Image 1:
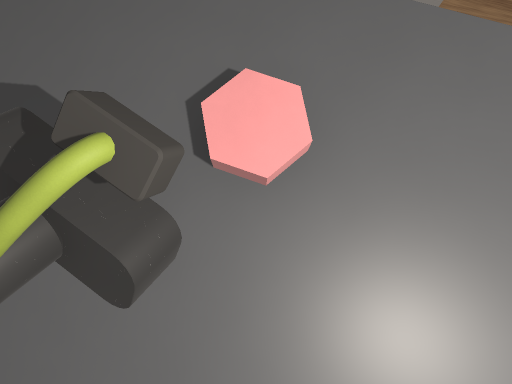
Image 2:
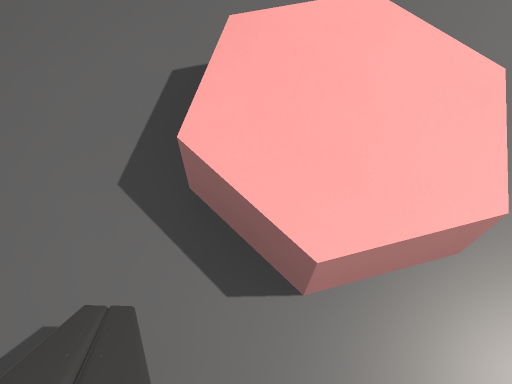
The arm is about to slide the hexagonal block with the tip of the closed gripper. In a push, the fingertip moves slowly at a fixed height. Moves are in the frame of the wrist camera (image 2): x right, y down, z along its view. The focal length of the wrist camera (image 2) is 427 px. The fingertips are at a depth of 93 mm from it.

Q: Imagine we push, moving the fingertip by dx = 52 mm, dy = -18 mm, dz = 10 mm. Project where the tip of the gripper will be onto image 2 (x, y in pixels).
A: [343, 244]

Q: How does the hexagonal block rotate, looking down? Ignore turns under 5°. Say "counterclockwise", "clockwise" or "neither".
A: counterclockwise
